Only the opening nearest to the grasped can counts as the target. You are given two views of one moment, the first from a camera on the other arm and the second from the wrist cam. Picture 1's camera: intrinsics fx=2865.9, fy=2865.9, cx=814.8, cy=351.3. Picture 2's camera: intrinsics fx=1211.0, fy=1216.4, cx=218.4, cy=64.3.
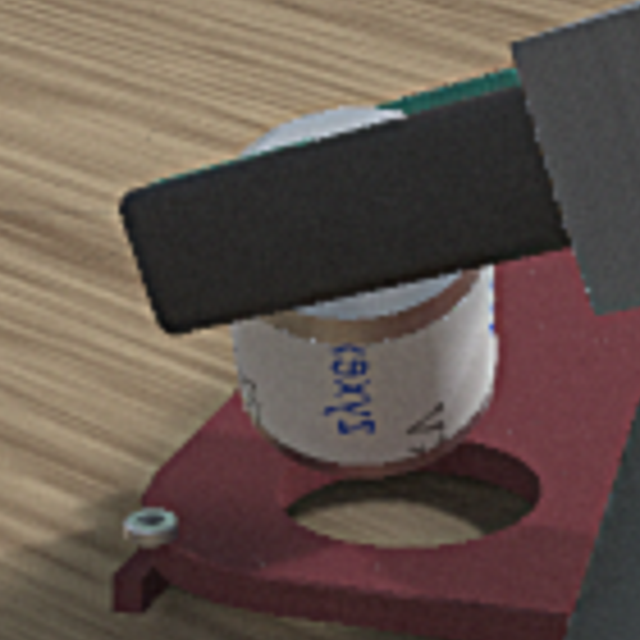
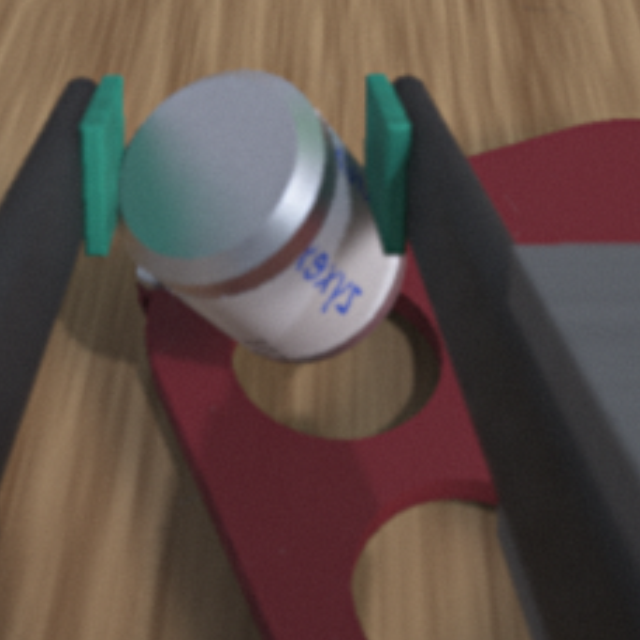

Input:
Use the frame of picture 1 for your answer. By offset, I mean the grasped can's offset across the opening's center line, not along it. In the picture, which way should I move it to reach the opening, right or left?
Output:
right

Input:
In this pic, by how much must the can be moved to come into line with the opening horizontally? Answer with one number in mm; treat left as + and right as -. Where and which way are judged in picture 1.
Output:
-4.0 mm

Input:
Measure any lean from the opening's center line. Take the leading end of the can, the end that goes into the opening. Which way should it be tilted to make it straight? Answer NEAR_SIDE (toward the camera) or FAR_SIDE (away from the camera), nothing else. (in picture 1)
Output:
NEAR_SIDE

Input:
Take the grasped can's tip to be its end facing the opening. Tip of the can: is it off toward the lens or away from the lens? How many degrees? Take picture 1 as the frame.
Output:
Away from the lens, 31°
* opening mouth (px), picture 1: (410, 488)
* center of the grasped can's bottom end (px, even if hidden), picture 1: (369, 384)
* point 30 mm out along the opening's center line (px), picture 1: (409, 208)
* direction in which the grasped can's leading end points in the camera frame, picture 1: [-0.07, 0.59, 0.80]
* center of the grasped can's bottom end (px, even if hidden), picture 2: (314, 269)
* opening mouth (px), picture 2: (336, 349)
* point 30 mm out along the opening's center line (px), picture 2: (348, 171)
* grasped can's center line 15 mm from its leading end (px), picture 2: (263, 219)
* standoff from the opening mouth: 11.7 mm
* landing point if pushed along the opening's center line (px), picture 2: (311, 333)
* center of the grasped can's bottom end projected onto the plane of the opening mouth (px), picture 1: (370, 491)

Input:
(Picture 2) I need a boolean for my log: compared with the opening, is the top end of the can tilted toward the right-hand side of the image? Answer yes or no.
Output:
no

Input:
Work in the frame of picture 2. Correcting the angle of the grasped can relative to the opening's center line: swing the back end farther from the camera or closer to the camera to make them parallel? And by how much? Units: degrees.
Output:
22 degrees farther

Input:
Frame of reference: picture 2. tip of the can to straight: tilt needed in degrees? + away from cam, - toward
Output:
-22°
